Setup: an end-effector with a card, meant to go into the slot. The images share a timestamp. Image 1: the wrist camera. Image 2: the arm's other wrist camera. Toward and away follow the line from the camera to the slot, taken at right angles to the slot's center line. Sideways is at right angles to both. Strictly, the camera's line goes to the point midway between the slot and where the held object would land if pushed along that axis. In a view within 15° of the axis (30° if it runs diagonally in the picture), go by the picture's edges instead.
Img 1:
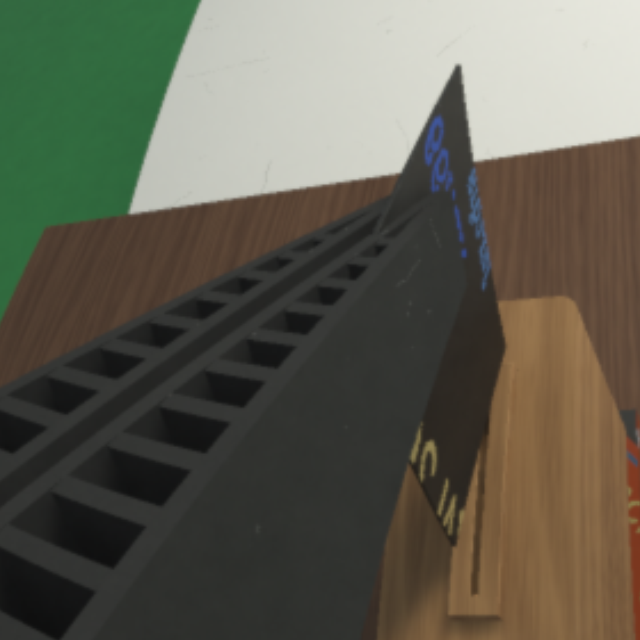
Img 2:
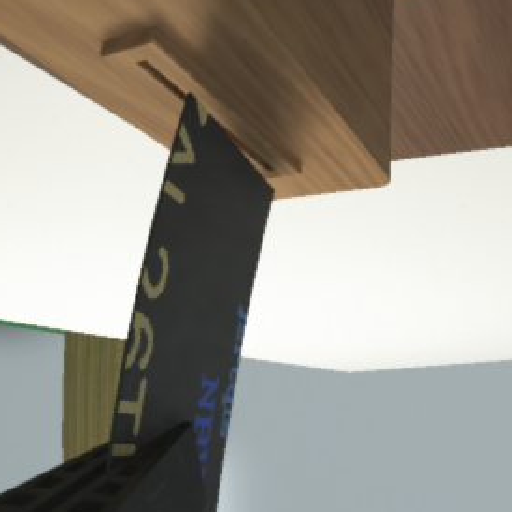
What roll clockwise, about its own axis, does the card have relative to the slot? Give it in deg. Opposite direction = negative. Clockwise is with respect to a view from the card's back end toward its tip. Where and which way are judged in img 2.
+8
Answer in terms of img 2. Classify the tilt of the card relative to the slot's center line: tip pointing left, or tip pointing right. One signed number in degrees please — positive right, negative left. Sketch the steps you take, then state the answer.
Tip at (237, 147)
50 mm back along its center line: (187, 380)
If it were straight, that would be at (226, 383)
The difference has a component of 39.8 px left
At about 4.86 px/mm, that's 39.8 / 4.86 = 8.2 mm
Its back end leans asin(8.2 / 50) = 9° that way, so its tip points right
Answer: +9
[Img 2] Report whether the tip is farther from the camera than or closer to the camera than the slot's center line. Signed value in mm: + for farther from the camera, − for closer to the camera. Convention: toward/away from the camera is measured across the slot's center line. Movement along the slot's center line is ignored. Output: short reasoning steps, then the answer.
Img 2: tip at (237, 147), slot at (215, 123)
Img 1: tip at (479, 441), slot at (480, 481)
Let g be the gap along the axis, d the offset away from img 2's camera, and s the offset to the right in img 2
s ≈ 5.3 mm
In img 2 it looks 4.8 mm out along the axis: 0.9 g + 0.43 d - 0.01 s = 4.8
In img 1 it looks 5.6 mm across the axis (right is positive): 0.93 d - 0.37 s = 5.6
Solving: g = 1.5 mm, d = 8.1 mm
Answer: +8.1
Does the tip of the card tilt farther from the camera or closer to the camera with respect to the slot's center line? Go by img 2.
closer
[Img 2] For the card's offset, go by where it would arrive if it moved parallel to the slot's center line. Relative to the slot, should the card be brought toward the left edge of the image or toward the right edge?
It should be brought toward the left edge.
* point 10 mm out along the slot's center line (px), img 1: (464, 460)
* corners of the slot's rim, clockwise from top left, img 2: (140, 64), (147, 62), (272, 168), (266, 169)
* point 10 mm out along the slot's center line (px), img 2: (210, 169)
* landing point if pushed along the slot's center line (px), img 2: (238, 141)
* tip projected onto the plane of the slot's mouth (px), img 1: (481, 444)
